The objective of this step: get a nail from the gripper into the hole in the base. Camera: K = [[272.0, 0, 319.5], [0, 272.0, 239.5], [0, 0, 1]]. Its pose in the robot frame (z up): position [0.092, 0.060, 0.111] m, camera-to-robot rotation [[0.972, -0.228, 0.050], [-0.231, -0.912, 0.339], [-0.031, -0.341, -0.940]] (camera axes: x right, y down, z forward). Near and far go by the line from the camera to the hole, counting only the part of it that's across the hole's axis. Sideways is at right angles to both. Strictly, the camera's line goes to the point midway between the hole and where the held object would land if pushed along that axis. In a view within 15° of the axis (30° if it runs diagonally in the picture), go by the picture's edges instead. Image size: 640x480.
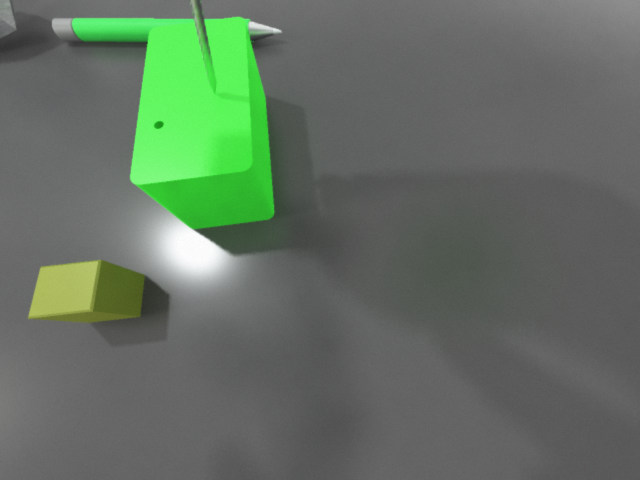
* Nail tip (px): (214, 93)
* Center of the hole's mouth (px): (158, 124)
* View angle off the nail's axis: 53.5 deg
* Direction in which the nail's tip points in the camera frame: [-0.15, 0.43, 0.89]
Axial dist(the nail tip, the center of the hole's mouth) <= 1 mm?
Yes
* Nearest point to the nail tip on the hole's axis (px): (158, 124)
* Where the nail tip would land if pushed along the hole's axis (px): (215, 93)
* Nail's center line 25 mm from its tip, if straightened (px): (179, 16)
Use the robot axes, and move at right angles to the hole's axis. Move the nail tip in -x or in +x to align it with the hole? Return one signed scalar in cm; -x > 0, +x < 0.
2.06
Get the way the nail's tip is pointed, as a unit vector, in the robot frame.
[-0.20, -0.06, -0.98]
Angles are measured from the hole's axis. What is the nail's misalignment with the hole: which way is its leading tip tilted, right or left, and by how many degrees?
Left, 11.9 degrees
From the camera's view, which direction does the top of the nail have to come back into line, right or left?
Left
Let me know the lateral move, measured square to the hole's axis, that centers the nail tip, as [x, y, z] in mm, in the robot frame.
[-20.6, -9.0, 0.0]
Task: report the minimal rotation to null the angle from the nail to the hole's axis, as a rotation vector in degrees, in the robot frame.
[3, -11, 0]
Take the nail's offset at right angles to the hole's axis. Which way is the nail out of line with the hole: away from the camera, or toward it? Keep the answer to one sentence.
It is out of line away from the camera.
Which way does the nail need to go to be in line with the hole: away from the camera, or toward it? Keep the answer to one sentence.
It needs to go toward the camera.
